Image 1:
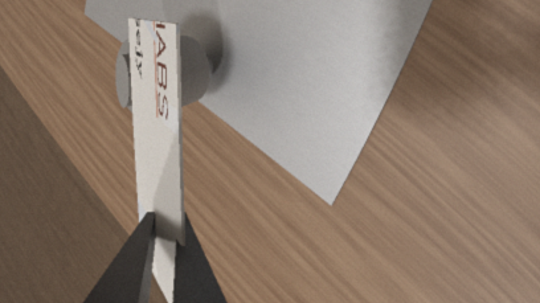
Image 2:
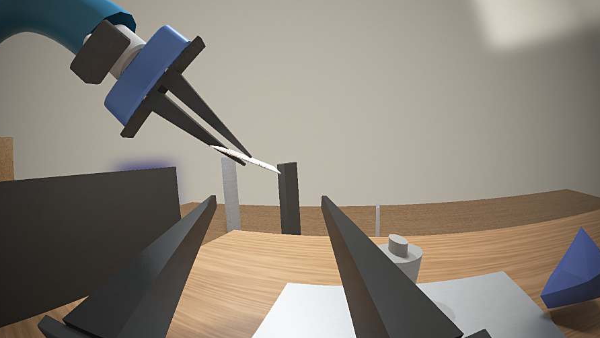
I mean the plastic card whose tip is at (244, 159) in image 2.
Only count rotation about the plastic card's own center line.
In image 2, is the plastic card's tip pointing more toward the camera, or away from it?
toward

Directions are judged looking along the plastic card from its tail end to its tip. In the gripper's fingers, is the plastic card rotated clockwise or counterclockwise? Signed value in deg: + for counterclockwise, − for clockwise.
-18
